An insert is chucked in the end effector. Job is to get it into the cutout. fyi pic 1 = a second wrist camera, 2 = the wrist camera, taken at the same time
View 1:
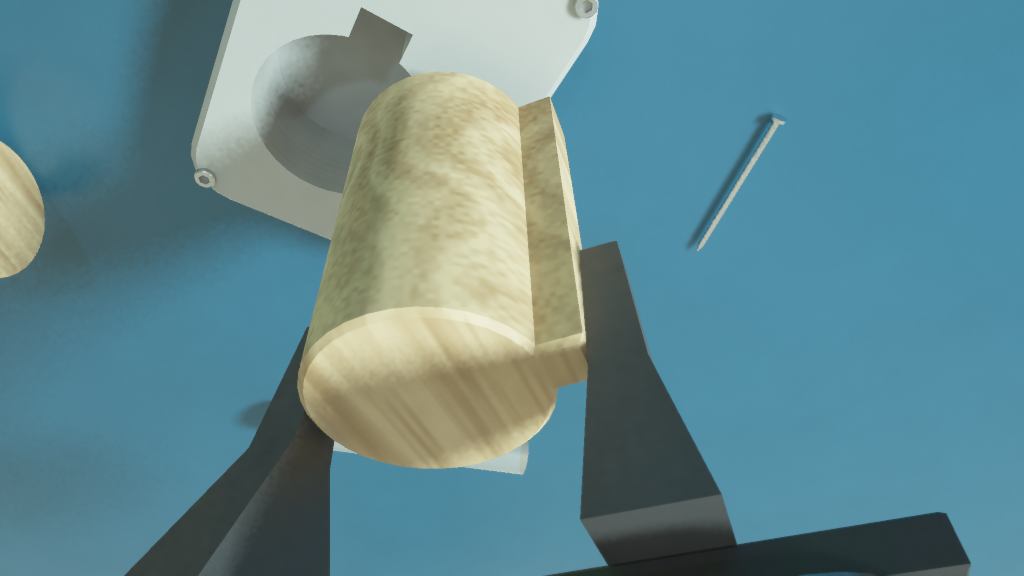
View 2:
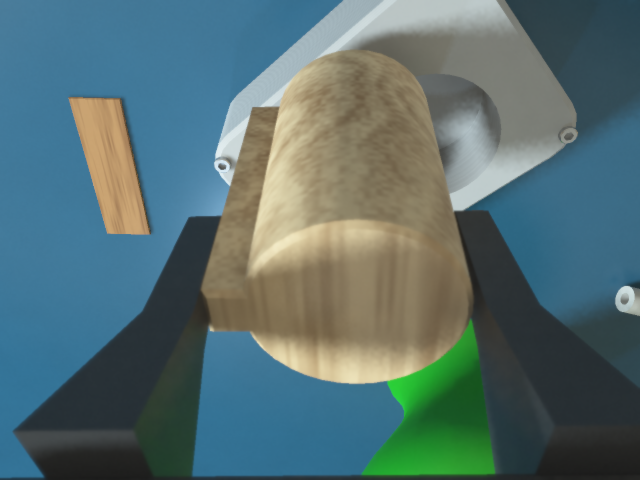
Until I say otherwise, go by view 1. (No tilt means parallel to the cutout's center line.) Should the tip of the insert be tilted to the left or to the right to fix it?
The tip should be tilted to the right.

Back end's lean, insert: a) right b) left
a

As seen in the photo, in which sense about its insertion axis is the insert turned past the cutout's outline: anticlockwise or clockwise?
clockwise

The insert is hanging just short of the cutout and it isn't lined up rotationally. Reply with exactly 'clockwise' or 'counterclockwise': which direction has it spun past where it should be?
clockwise

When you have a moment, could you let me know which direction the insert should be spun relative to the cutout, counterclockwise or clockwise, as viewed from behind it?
Counterclockwise

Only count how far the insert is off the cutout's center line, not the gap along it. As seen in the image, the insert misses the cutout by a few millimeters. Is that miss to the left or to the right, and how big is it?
To the right, 24.8 mm

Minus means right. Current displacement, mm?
-24.8 mm
